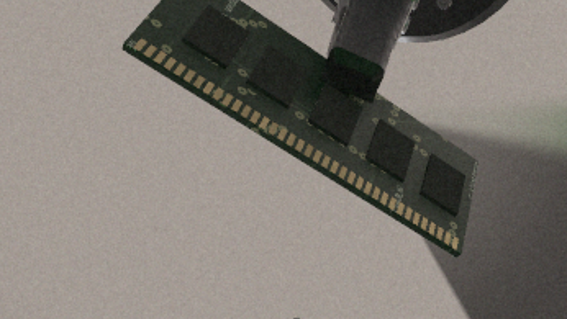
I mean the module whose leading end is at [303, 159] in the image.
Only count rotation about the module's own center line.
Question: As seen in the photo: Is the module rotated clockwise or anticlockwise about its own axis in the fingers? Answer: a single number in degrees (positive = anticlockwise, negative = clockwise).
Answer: -9

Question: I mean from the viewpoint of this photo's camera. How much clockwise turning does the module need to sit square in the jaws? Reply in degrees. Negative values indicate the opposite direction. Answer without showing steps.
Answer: -9

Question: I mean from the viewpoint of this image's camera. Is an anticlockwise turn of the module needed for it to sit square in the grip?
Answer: yes

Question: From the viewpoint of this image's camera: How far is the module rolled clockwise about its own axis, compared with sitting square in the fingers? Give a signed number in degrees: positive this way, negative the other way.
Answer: 9
